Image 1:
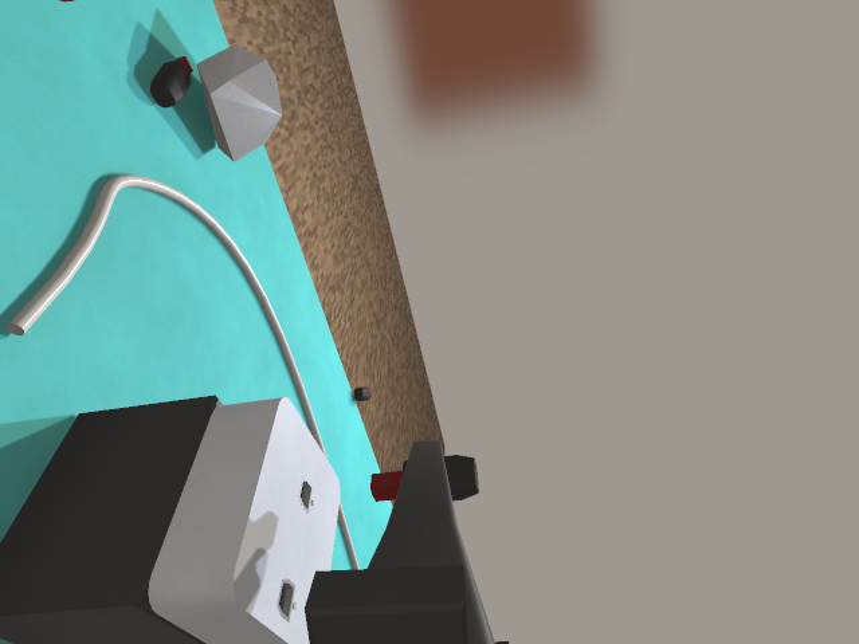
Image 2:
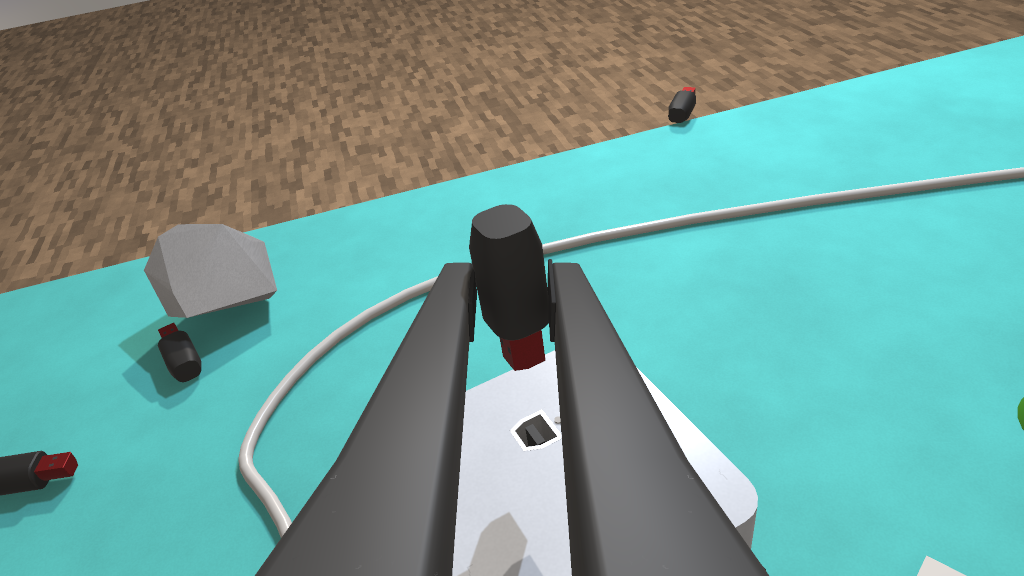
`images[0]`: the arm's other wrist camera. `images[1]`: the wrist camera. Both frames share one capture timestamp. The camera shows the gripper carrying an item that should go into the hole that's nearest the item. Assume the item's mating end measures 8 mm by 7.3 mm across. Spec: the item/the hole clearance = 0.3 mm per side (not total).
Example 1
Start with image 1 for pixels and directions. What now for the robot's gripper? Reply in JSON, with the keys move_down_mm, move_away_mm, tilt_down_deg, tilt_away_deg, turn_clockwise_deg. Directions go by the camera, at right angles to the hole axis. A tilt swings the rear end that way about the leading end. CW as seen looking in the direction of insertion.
{"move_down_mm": 0.1, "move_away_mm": -0.1, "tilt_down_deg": 0, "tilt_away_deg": 0, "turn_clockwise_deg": 1}
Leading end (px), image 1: [373, 486]
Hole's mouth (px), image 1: [305, 493]
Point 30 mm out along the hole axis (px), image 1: [386, 485]
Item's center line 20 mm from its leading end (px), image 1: [428, 480]
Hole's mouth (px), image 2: [534, 432]
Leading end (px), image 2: [522, 357]
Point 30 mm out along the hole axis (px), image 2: [520, 343]
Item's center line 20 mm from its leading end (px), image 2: [512, 288]
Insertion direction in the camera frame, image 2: [0.12, 0.78, 0.61]
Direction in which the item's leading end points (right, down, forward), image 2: [0.12, 0.78, 0.61]
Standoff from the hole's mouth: 25.4 mm
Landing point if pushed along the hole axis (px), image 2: [534, 431]
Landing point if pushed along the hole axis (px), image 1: [305, 493]
